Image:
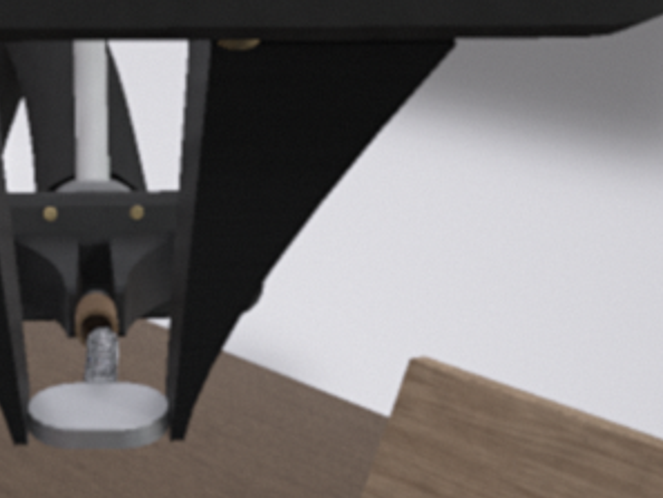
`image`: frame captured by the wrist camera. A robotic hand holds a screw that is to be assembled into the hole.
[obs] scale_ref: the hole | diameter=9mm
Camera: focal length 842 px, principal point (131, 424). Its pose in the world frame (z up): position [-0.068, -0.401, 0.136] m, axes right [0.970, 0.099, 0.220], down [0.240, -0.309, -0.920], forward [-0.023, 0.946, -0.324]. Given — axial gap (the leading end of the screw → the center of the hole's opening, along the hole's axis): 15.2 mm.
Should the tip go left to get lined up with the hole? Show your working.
Tip at (102, 342), hole at (96, 329)
Gap along the axis ≈ 15.2 mm
Pushed straight in, it lands at (101, 328)
Its miss has a component of 5.4 px right
Scale that way ≈ 3.69 px/mm
Offset = 5.4 / 3.69 = 1.5 mm
=> Yes

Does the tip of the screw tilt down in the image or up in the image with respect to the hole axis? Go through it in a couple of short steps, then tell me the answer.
Tip at (102, 342)
30 mm back along its center line: (99, 396)
If it were straight, that would be at (104, 376)
The difference has a component of 20.3 px down in the image
At about 4.31 px/mm, that's 20.3 / 4.31 = 4.7 mm
Its back end leans asin(4.7 / 30) = 9° that way, so its tip points up in the image
=> Up

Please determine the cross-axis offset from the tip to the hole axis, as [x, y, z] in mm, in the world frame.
[-1.4, -0.2, -0.5]

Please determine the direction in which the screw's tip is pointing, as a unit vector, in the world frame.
[-0.14, 0.98, 0.16]

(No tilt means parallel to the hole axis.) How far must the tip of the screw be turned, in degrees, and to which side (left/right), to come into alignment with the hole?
2 degrees, left

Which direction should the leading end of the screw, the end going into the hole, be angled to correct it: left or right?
left

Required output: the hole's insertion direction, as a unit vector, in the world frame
[-0.15, 0.99, 0.00]
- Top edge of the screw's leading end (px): (102, 328)
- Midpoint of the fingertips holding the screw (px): (98, 418)
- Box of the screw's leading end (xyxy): [87, 328, 117, 356]
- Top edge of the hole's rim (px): (96, 313)
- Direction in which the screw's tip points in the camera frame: [-0.01, -0.48, 0.87]
